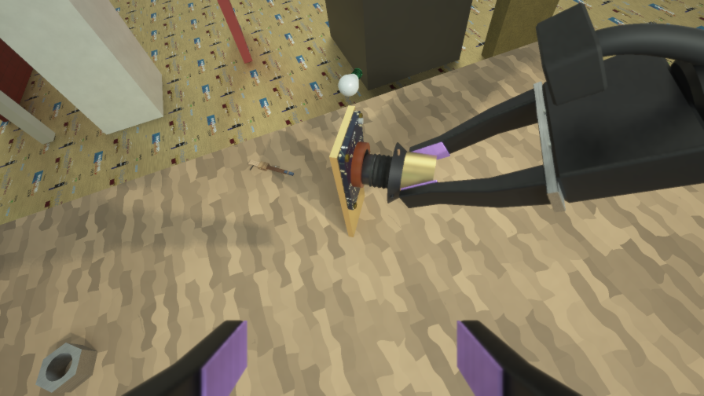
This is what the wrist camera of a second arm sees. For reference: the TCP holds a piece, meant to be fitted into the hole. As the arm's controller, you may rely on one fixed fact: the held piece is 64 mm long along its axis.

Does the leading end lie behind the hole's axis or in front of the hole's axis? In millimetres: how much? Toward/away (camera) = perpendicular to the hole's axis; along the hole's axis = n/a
Hard to tell from this view: probably between 19.0 mm in front and 3.0 mm behind. I'd look again from closer, or from another side.
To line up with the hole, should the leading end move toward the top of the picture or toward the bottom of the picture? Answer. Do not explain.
Up
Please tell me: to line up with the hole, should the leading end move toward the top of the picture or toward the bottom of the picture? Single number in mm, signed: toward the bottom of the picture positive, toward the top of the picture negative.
-3.5
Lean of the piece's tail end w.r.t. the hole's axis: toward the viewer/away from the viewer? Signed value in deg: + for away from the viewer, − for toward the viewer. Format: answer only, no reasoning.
-1
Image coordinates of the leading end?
[364, 169]
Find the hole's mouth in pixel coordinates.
[365, 165]
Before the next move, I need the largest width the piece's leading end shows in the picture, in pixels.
30
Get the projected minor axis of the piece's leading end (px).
6
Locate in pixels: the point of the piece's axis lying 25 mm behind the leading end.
[390, 172]
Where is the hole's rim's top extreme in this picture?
[367, 149]
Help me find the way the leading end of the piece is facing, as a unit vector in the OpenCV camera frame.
[-0.96, -0.16, 0.23]
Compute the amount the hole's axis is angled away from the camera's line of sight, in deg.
79
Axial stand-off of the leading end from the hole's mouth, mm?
0.4 mm
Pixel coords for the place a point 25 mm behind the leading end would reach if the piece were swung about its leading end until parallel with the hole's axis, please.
[390, 172]
